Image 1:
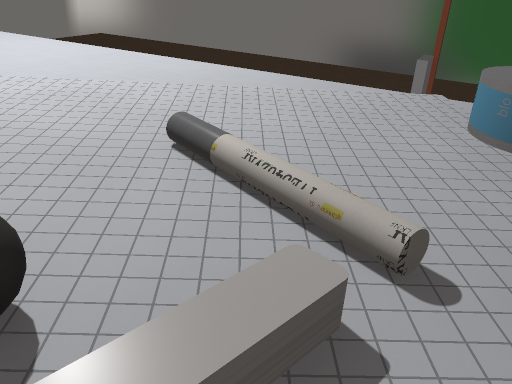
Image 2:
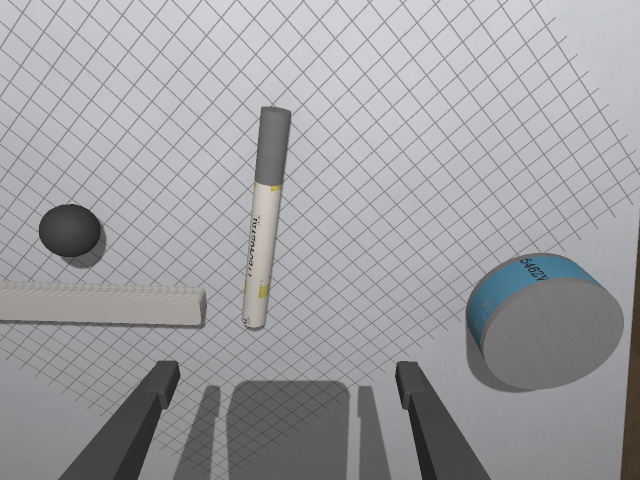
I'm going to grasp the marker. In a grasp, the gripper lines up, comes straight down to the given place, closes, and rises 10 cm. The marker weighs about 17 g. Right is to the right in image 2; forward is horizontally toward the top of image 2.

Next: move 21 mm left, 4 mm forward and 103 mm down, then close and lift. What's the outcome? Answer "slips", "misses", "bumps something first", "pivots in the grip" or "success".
misses

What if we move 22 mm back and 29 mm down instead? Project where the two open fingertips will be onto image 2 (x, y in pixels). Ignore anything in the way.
[206, 358] and [380, 358]

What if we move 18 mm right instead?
[229, 368] and [445, 368]

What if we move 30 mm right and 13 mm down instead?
[265, 343] and [464, 344]
